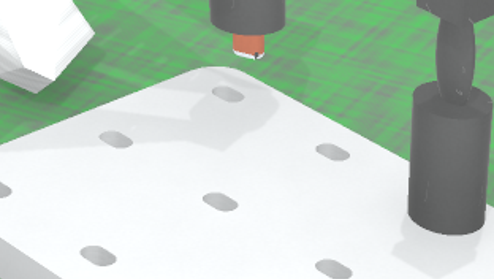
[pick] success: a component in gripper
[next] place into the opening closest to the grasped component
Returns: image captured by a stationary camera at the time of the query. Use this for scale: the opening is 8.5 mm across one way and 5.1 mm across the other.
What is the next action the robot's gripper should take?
Roll the component 19° clockwise, as seen from its back end. Move the component 4.7 mm to the left. Then push it straight in.
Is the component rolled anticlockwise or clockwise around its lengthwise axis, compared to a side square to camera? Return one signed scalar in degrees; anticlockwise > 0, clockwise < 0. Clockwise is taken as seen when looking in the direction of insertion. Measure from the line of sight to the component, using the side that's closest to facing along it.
-31
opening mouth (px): (228, 94)
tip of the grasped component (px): (248, 53)
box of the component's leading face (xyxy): [234, 48, 263, 59]
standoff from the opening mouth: 9.9 mm
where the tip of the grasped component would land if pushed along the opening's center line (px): (249, 93)
